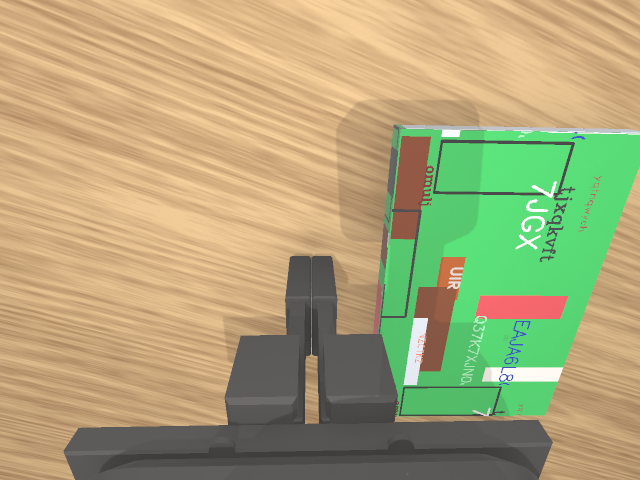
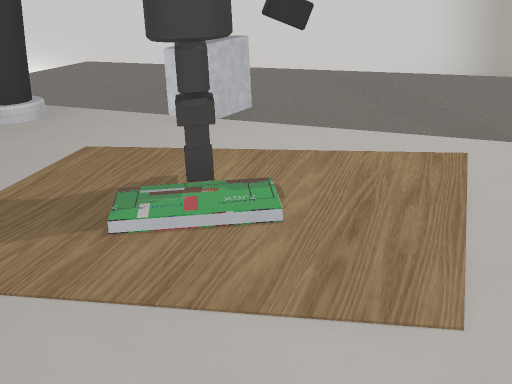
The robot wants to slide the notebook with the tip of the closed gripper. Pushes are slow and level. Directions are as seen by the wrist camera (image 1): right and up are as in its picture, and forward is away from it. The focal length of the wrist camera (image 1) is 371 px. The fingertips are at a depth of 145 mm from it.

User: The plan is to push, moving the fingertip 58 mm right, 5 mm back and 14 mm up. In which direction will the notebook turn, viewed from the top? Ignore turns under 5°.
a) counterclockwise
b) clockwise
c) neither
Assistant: b
